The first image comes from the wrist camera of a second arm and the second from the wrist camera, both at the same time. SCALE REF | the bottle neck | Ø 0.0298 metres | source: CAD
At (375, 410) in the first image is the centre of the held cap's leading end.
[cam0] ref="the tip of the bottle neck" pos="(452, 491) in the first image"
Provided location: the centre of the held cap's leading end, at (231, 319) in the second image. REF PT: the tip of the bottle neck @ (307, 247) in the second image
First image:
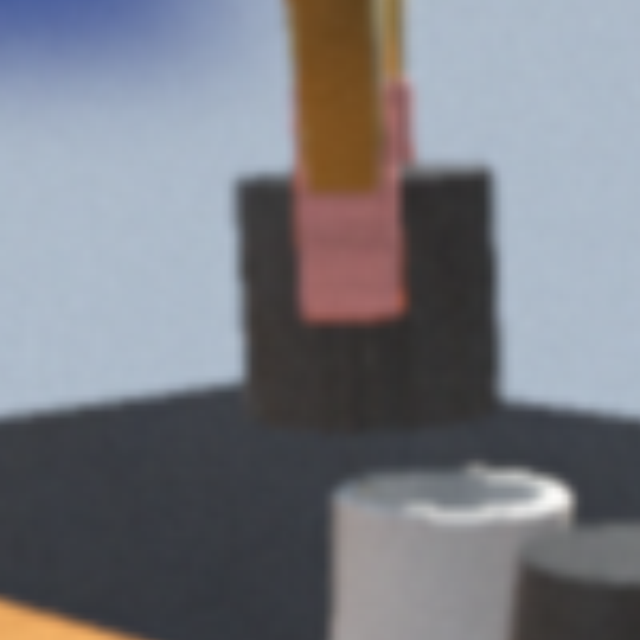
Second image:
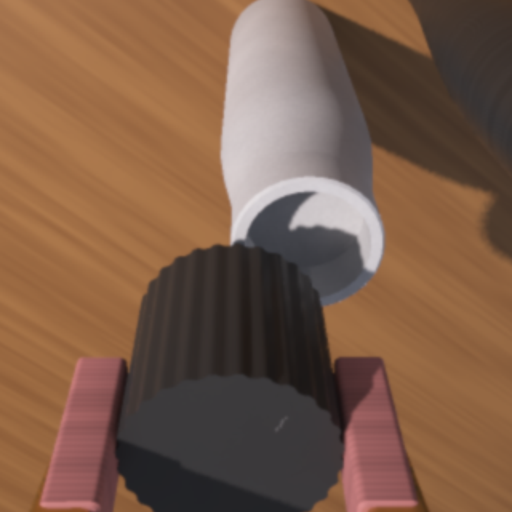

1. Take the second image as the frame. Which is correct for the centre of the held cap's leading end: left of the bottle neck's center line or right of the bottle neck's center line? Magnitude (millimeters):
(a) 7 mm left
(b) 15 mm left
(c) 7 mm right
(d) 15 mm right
b

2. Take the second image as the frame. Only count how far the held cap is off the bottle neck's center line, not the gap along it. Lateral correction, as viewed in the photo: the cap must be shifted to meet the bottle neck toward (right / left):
Right

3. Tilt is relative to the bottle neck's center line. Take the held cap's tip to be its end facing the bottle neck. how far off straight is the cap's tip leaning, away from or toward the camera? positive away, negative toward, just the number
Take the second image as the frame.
-2.6°

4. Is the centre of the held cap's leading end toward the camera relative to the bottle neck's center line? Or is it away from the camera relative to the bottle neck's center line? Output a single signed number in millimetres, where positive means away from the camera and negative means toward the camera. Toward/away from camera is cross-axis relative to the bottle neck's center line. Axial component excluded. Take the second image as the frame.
10

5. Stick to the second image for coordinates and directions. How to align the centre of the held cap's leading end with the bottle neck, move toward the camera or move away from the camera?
toward
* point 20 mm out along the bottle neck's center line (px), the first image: (453, 335)
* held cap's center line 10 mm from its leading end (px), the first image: (371, 336)
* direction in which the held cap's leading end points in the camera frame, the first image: [0.07, 0.97, 0.21]
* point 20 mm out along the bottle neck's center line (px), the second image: (316, 311)
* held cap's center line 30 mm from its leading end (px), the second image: (230, 449)
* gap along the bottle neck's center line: 8 mm
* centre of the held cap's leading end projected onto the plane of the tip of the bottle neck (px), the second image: (232, 293)
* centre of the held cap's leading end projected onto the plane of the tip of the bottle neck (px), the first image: (375, 468)
